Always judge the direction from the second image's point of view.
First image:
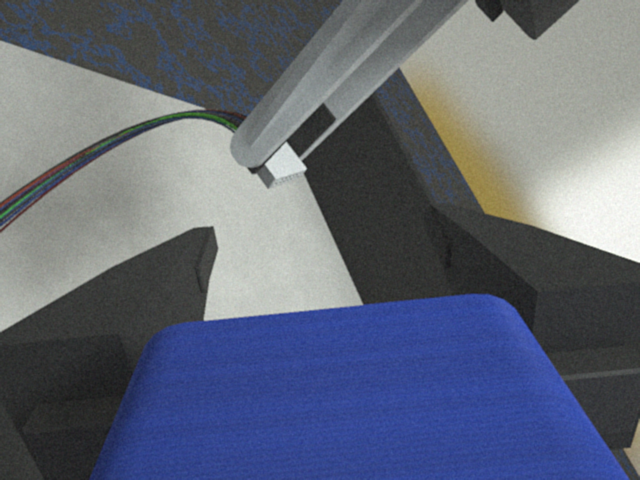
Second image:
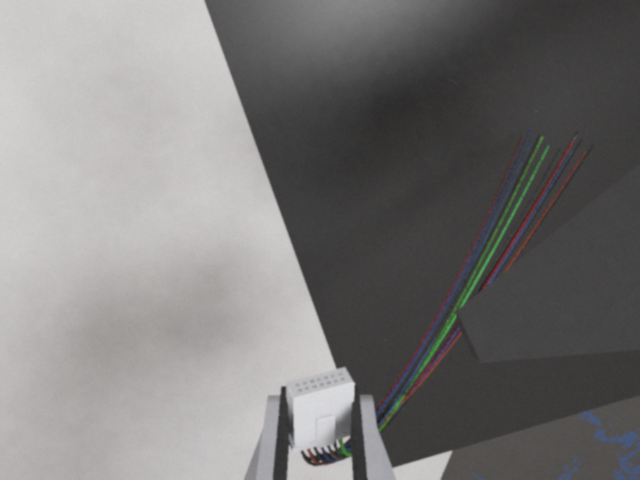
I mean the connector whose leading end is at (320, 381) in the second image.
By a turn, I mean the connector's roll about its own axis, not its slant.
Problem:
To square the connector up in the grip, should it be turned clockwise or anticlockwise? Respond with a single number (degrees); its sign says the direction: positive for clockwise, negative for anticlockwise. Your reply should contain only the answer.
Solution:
19.7

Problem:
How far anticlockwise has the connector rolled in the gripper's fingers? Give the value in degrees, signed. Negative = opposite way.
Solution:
19.7
